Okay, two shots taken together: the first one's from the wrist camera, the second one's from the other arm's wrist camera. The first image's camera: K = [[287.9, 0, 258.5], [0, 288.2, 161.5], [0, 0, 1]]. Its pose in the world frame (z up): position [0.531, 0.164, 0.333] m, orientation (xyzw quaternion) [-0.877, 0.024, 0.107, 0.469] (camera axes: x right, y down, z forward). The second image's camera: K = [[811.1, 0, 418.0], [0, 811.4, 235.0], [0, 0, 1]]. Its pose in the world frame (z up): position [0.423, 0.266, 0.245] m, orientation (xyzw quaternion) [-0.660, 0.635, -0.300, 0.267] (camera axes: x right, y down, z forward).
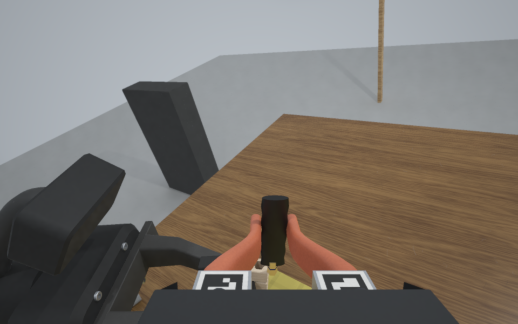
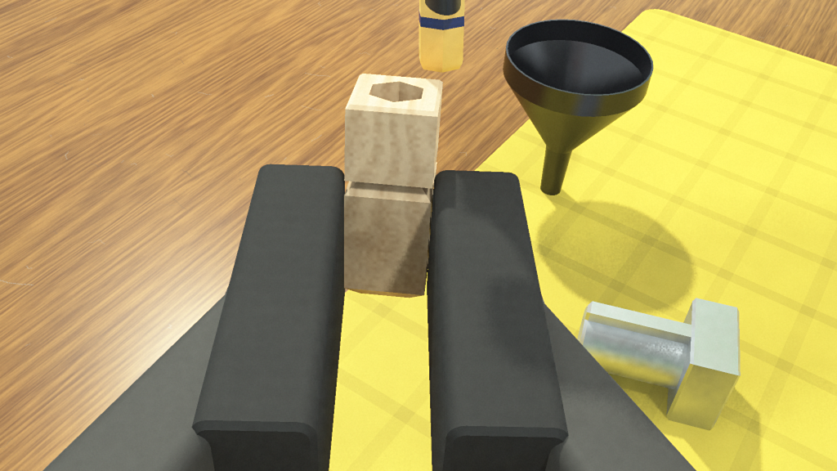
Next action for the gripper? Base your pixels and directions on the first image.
Swing the grasped part's tail end 3° closer to the camera, pivoting on its tip. Twist it 8° clockwise, as seen from its tail end. Shift the grasped part 7 mm left and 5 mm farther from the camera. Then slide it straight in.
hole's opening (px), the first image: (259, 265)
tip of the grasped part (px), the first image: (272, 272)
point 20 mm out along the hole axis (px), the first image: (259, 241)
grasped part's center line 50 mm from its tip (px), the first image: (275, 201)
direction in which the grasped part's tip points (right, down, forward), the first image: [0.00, 0.86, 0.52]
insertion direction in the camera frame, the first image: [0.00, 0.83, 0.56]
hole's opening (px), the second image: (396, 91)
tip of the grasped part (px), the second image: (440, 65)
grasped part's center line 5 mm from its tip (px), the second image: (441, 21)
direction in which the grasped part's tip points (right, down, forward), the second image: [0.00, 0.86, 0.51]
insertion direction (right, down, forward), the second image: [-0.06, 0.86, 0.51]
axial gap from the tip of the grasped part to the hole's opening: 1 mm
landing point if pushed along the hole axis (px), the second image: (440, 70)
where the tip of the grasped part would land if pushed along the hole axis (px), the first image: (272, 273)
